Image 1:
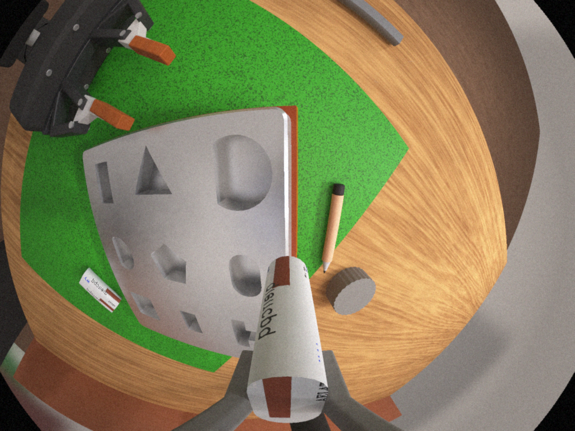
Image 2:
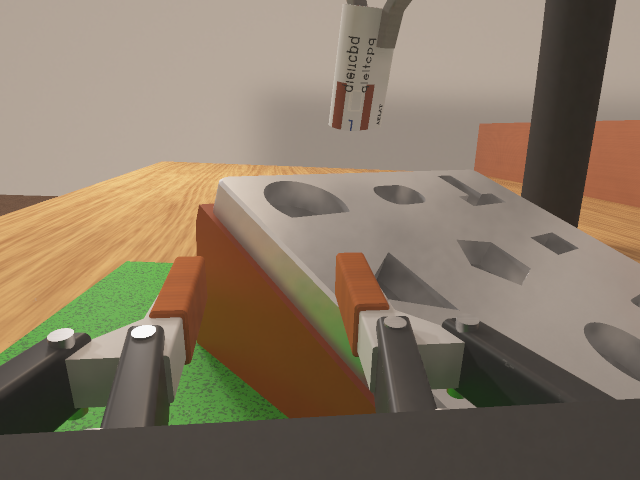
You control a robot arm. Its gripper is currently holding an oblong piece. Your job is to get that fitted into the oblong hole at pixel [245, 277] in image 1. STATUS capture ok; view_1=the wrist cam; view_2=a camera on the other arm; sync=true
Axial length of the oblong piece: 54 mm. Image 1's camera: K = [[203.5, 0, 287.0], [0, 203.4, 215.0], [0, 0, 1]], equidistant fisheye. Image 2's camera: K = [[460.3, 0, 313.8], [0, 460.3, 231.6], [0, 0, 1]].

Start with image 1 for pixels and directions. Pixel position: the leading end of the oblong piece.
x=287, y=286

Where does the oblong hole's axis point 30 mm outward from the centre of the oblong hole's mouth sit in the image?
x=227, y=312

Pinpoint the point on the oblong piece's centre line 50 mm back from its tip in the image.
x=287, y=391

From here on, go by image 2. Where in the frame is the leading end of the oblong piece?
x=355, y=125

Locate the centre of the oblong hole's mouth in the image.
x=400, y=194

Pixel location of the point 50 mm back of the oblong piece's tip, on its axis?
x=370, y=17

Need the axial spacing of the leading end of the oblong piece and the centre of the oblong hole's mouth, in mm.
25.0 mm

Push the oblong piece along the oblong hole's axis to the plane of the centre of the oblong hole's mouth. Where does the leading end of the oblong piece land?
x=340, y=169

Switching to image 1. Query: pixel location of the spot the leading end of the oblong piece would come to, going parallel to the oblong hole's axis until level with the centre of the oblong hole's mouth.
x=293, y=256

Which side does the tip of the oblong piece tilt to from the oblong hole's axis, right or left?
left

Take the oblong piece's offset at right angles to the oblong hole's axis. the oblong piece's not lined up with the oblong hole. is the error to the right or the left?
to the right

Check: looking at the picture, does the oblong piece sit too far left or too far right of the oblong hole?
Too far right

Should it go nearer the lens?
No

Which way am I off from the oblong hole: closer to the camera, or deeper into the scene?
Closer to the camera.

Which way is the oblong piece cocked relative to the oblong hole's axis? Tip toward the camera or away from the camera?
away

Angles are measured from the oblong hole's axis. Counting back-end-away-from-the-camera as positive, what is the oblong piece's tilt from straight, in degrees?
-9 degrees

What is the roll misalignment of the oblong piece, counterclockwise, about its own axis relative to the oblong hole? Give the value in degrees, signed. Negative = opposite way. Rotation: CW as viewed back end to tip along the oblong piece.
0

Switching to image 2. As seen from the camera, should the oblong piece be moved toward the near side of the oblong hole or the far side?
near

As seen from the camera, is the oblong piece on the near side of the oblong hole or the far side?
far
